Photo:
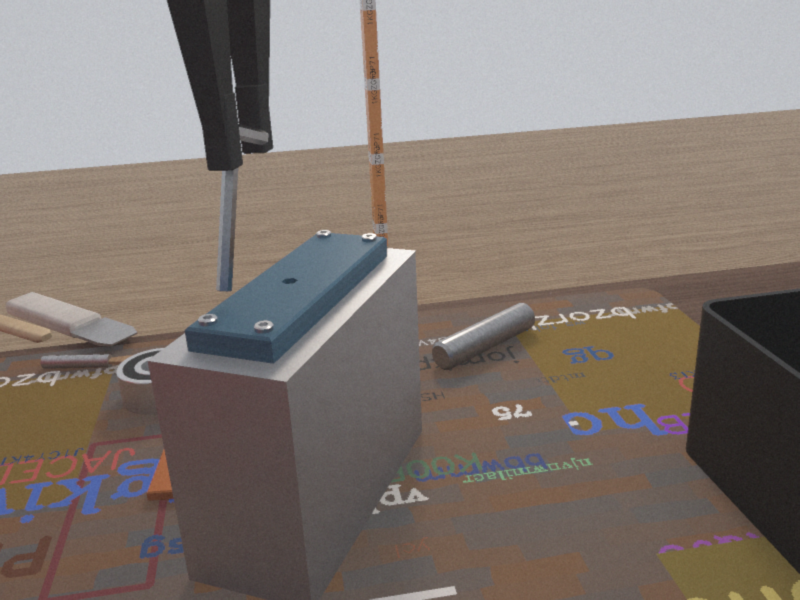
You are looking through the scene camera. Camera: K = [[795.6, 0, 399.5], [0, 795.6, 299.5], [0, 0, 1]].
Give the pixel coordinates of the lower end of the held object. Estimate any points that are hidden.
(224, 291)
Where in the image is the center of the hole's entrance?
(289, 281)
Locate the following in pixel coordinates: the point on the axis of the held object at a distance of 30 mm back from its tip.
(228, 201)
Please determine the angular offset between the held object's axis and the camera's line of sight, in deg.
84°
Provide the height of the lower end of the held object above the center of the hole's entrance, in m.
0.0045 m
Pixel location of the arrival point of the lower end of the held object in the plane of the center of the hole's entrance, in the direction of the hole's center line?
(225, 303)
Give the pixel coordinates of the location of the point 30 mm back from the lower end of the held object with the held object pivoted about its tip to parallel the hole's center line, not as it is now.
(211, 205)
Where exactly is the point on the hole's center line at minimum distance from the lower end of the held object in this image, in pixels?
(288, 269)
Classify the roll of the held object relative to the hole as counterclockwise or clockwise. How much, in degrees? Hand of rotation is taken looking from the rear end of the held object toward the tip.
Can't tell exactly from this view: somewhere between 11° clockwise and 19° counterclockwise. I'd look again from closer, or from another side.
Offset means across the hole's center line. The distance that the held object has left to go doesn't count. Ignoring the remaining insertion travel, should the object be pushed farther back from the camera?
Yes.
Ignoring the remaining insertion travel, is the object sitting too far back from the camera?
No.
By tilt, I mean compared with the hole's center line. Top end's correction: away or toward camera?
toward
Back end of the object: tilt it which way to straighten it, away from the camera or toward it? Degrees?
Toward the camera, 16°
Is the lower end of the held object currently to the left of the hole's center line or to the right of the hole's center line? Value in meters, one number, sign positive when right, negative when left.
-0.0228
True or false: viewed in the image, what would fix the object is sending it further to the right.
True
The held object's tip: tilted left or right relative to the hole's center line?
Left
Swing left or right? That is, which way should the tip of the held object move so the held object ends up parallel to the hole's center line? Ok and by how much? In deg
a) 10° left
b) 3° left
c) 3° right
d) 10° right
d
